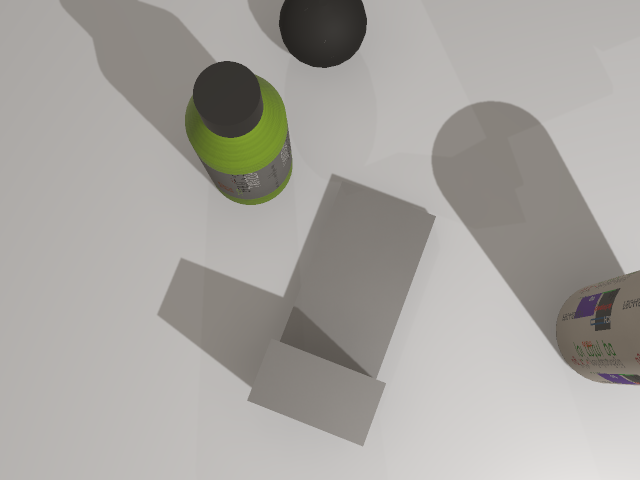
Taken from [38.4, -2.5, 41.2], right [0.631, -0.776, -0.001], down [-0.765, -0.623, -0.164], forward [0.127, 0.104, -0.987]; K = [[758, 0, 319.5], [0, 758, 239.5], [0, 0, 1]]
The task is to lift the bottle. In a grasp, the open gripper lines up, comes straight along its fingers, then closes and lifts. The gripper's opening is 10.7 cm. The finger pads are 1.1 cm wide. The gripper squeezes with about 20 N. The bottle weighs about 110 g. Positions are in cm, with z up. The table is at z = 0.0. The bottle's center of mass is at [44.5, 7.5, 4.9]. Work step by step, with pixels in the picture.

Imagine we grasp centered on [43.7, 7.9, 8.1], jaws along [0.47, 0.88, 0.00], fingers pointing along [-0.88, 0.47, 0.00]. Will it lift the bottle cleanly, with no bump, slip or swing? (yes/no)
Open fingertips: [174, 25] and [261, 233]
Their height above the table: 8.1 cm
Way in: clear.
The fingers overlap it by 3.3 cm from their tips.
Width at the pads: 4.5 cm
Once gripped, the pads press on it head-on.
Weight: about 110 g
Center of mass: [242, 138]
The pads can hold that.
Answer: yes
